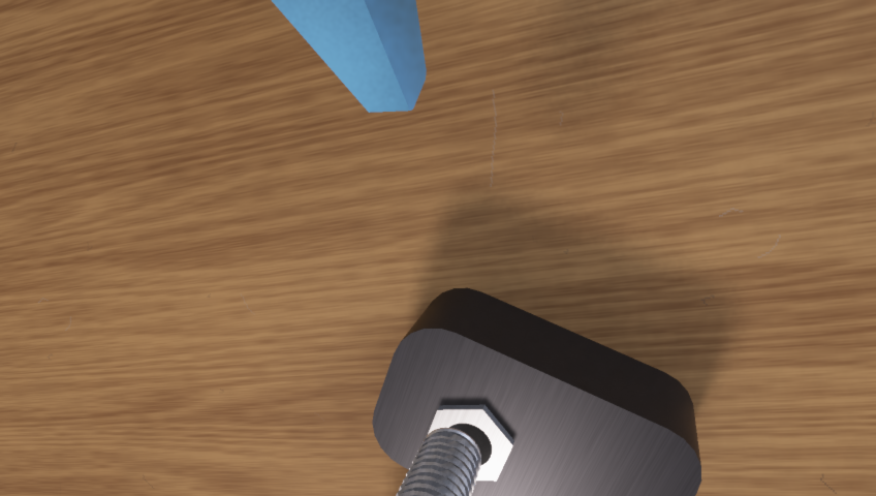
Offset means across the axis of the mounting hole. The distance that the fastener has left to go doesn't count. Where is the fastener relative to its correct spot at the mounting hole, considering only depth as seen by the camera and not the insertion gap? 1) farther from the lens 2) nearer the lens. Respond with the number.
2
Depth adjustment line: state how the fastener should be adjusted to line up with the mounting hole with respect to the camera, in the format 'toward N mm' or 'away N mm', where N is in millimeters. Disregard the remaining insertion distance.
away 20.5 mm
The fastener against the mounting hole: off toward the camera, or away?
toward the camera
